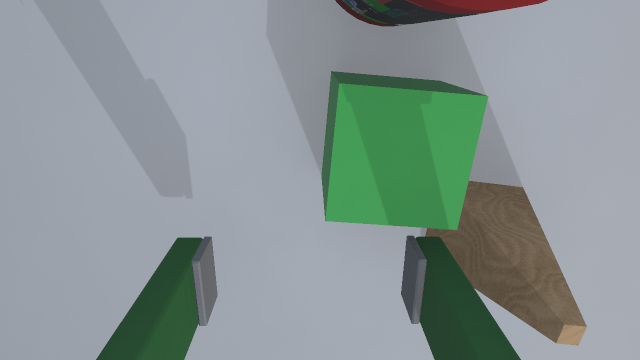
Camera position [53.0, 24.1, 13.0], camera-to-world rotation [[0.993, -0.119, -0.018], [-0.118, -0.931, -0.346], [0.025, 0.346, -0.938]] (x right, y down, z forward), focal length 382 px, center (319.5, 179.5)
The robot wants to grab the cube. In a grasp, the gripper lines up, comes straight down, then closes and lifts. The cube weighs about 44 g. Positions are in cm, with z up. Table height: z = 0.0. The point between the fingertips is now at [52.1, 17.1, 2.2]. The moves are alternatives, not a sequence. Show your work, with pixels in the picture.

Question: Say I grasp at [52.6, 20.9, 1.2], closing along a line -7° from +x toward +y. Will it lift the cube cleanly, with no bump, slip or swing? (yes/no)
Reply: Open fingertips: [211, 145] and [406, 145]
Their height above the table: 1.2 cm
Way in: a finger hits the cube at [440, 128].
Answer: no

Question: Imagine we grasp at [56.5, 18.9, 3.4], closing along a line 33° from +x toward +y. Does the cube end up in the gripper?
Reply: Open fingertips: [368, 278] and [553, 147]
Their height above the table: 3.4 cm
Way in: clear.
The fingers overlap it by 0.3 cm from their tips.
They meet a corner or a slope.
That's too steep for friction to hold.
Answer: No.
